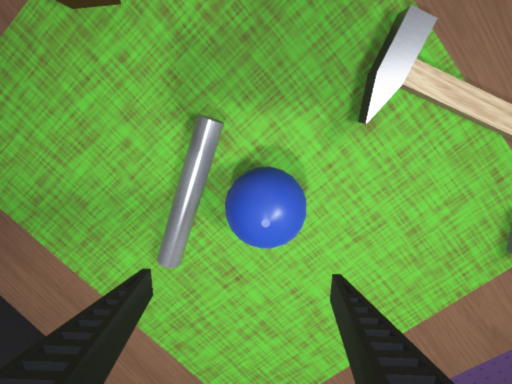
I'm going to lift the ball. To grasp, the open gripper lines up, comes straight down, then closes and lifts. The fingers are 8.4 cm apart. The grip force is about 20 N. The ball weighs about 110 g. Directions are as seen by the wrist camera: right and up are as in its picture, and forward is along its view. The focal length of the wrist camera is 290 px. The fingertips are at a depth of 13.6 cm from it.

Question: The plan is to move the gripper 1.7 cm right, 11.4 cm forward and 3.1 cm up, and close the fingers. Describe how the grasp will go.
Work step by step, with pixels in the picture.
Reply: Open fingertips: (218, 205) and (315, 207)
Their height above the table: 3.6 cm
Way in: clear.
The fingers overlap it by 3.5 cm from their tips.
Width at the pads: 7.0 cm
Once gripped, the pads press on it head-on.
Weight: about 110 g
Center of mass: (265, 207), 0.1 cm horizontally from the middle of where it's gripped
The pads can hold that.
Answer: It's held firmly, and lifts cleanly.
